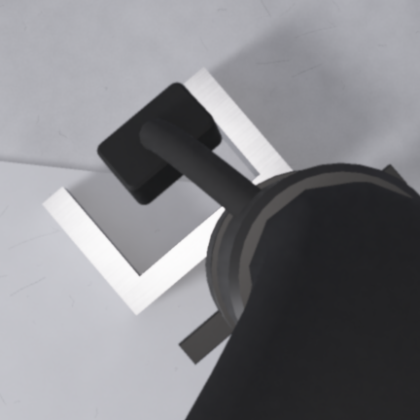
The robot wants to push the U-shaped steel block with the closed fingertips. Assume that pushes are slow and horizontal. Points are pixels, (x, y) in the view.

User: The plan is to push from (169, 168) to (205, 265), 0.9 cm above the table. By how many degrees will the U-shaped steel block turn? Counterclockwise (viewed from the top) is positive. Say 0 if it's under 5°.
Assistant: 0
